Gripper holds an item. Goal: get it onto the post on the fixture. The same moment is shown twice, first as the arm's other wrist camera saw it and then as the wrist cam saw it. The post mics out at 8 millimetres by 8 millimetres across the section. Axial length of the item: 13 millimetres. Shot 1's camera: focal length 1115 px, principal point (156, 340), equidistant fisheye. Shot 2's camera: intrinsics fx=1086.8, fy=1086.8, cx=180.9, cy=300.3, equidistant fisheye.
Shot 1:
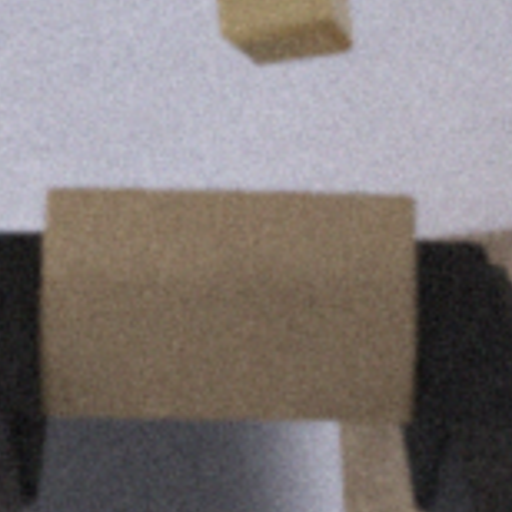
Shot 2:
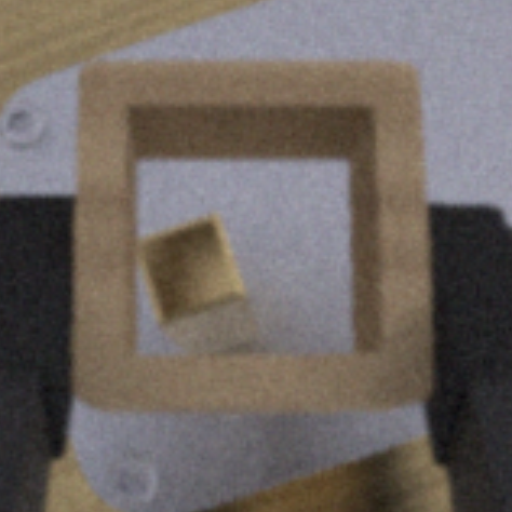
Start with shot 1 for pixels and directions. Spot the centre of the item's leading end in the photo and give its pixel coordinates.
(228, 212)
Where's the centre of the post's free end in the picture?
(290, 49)
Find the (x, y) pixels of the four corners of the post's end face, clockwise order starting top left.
(232, 44), (326, 30), (345, 53), (257, 65)
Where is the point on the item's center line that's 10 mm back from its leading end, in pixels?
(225, 361)
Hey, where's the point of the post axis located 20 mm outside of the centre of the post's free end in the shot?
(314, 332)
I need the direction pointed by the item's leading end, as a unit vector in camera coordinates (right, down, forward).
[0.02, -1.00, 0.01]
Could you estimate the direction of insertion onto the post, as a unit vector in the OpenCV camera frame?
[-0.07, -1.00, 0.01]
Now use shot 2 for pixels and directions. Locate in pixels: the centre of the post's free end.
(187, 267)
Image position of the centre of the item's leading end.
(244, 263)
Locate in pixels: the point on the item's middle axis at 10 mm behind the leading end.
(250, 237)
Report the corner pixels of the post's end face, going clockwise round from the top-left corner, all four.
(139, 243), (212, 218), (237, 291), (162, 316)
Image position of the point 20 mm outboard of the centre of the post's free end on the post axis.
(156, 215)
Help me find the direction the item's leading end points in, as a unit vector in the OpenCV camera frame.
[0.02, 0.14, 0.99]
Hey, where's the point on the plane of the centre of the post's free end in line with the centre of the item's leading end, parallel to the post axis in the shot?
(251, 287)
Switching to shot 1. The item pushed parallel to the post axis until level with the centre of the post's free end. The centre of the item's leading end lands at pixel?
(214, 47)
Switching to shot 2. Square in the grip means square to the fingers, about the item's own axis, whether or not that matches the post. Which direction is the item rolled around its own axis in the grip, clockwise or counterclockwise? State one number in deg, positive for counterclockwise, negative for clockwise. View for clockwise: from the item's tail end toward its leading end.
1.5
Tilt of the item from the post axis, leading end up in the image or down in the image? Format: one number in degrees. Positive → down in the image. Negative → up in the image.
-0.3
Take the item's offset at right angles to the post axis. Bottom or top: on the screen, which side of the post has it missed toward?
bottom
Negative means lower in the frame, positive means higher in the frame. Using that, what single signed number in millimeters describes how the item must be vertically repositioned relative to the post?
+1.8 mm
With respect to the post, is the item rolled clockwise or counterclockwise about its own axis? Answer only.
clockwise
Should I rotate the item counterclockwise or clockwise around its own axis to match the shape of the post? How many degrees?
17.9° counterclockwise
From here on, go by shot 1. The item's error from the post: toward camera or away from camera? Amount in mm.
Toward camera, 2.2 mm.
